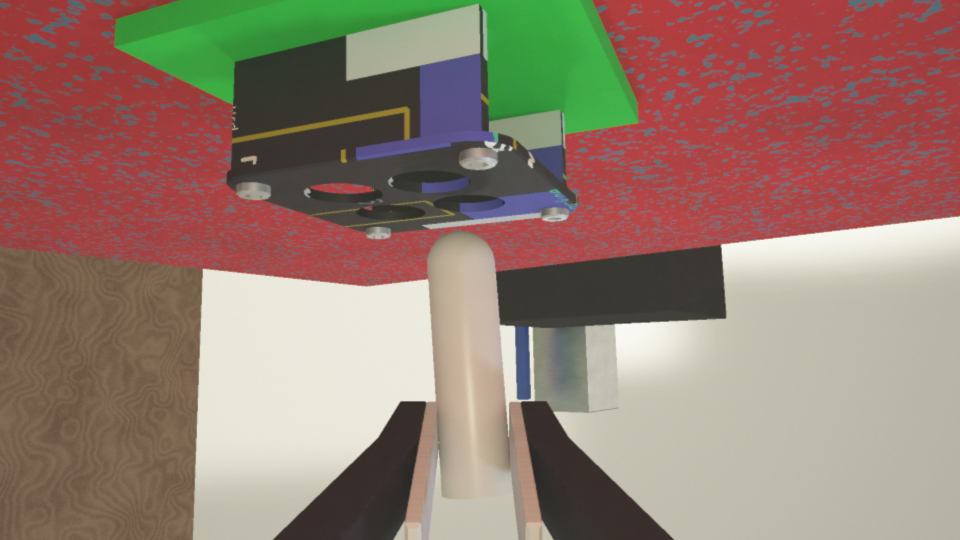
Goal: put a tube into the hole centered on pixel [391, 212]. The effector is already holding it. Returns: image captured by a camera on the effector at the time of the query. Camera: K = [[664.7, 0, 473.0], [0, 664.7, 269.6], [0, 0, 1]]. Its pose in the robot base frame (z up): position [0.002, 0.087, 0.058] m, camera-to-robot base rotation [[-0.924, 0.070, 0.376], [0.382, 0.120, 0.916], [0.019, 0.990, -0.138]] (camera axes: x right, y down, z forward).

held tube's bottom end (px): (458, 232)
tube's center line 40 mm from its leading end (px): (473, 443)
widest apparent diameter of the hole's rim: 69 px
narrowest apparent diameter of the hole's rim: 15 px
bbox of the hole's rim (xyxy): [356, 204, 425, 220]
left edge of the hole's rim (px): (356, 213)
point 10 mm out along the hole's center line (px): (391, 260)
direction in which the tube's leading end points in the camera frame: [-0.07, -0.98, 0.17]
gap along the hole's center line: 6.0 mm
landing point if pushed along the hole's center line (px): (458, 202)
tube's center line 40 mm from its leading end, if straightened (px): (462, 443)
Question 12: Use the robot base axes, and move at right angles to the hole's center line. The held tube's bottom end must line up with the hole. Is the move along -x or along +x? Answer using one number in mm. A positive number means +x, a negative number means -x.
16.3
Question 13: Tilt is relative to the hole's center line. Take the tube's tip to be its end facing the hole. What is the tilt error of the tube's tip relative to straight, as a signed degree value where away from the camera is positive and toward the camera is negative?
+2°
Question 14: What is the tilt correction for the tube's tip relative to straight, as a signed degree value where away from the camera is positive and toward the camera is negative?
-2°
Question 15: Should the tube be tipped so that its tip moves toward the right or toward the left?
Its tip should move toward the right.
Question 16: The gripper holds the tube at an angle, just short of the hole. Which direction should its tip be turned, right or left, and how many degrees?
Right, 3 degrees
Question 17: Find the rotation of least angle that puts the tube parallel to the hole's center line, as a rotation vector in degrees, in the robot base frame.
[0, 4, 0]
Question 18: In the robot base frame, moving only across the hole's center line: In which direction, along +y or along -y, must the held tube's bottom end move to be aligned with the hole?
+y
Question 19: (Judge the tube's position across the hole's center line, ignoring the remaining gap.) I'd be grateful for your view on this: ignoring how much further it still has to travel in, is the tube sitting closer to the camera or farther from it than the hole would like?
closer
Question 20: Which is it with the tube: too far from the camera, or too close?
Too close to the camera, 9.4 mm.
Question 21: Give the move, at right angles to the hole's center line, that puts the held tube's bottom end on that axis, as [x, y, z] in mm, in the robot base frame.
[16.3, 2.3, 0.0]
